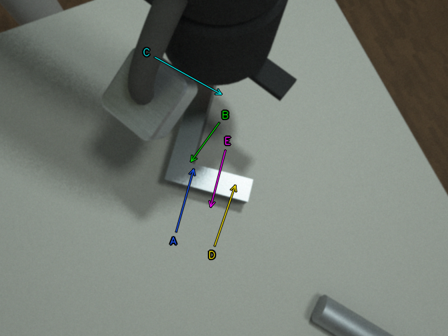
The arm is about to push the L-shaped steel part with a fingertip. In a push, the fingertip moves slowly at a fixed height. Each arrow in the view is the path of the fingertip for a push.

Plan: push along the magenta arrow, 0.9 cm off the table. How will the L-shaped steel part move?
It slides, and turns clockwise by about 20° (seen from above).
